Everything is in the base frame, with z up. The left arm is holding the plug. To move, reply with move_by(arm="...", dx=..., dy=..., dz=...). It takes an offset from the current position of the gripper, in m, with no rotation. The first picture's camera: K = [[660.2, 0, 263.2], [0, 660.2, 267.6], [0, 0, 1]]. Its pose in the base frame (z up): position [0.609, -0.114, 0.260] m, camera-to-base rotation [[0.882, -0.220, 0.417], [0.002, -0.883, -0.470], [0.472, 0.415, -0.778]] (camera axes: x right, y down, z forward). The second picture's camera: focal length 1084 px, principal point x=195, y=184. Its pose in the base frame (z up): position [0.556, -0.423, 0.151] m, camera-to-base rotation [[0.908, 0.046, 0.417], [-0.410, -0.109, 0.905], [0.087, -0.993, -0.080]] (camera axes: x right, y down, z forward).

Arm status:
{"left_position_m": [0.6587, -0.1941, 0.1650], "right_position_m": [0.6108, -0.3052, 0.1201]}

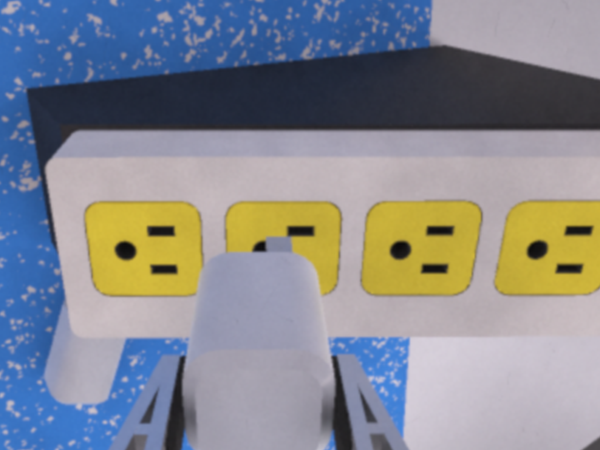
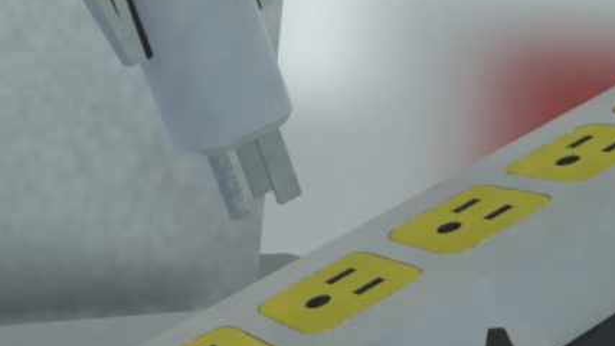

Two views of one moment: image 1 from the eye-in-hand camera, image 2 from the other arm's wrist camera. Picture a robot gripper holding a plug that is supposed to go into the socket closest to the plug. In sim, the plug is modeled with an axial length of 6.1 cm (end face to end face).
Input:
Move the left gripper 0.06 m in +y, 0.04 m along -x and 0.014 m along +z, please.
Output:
move_by(arm="left", dx=-0.0400, dy=0.0600, dz=0.0140)
